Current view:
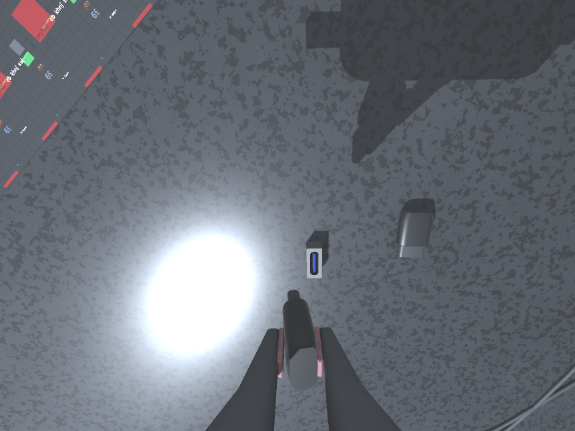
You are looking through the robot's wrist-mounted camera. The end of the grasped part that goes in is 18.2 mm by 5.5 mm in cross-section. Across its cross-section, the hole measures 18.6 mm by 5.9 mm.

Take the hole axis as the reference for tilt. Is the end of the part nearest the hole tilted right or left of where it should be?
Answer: left

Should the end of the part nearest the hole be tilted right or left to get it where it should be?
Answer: right

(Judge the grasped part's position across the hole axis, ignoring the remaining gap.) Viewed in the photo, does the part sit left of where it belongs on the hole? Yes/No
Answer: Yes

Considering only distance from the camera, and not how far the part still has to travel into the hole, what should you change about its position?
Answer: Move it farther from the camera
